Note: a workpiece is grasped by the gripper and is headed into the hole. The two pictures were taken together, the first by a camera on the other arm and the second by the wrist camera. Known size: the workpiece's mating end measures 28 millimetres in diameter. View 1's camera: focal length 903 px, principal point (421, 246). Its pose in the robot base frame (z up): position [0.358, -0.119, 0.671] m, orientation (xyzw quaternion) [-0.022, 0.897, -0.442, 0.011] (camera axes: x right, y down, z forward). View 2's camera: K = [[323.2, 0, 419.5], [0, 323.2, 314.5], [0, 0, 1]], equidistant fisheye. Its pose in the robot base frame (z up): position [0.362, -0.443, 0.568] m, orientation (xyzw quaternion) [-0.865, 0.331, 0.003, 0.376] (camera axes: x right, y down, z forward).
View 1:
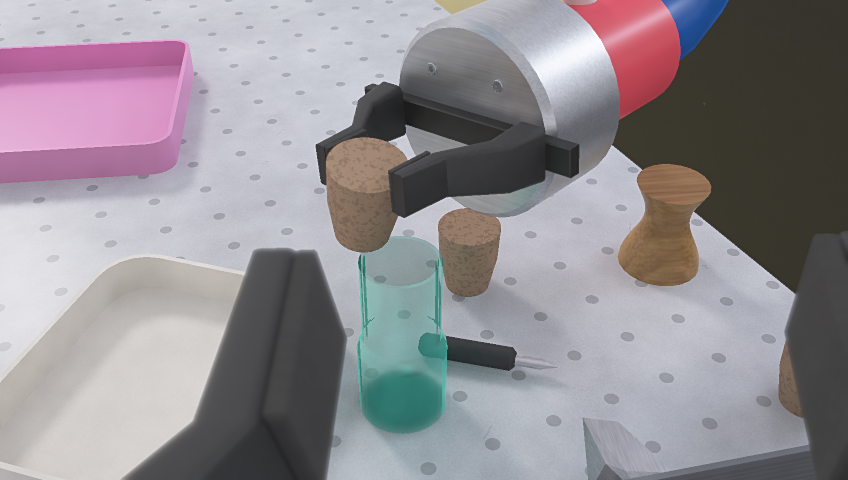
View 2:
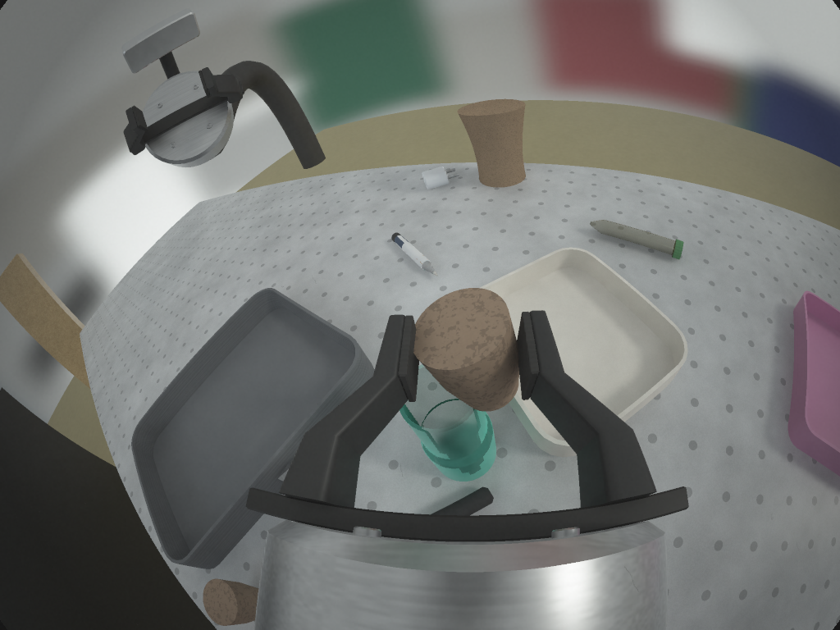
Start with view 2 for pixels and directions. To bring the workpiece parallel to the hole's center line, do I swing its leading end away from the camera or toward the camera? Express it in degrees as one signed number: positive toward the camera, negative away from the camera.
-5
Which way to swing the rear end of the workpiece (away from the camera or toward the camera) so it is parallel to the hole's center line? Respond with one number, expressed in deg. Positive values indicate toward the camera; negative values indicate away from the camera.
+5
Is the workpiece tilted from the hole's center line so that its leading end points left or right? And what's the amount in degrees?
9° right
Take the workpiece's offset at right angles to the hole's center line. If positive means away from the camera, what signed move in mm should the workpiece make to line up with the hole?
+5.1 mm
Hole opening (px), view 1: (400, 261)
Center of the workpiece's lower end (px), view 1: (362, 232)
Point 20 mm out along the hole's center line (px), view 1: (399, 217)
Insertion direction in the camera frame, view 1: [0.00, 0.79, 0.61]
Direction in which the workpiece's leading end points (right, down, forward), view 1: [-0.10, 0.69, 0.72]
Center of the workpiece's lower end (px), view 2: (490, 385)
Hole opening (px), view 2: (437, 393)
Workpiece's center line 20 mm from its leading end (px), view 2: (473, 354)
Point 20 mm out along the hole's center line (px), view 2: (424, 366)
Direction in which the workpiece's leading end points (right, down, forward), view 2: [0.42, 0.65, 0.64]
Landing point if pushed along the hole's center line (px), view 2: (490, 389)
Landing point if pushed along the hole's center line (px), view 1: (362, 239)
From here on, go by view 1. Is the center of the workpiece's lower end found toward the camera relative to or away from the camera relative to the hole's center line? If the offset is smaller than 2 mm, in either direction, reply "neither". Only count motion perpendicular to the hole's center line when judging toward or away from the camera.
Away
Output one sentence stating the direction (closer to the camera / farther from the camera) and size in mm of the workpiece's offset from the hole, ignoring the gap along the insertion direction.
The workpiece is 14.5 mm farther from the camera.
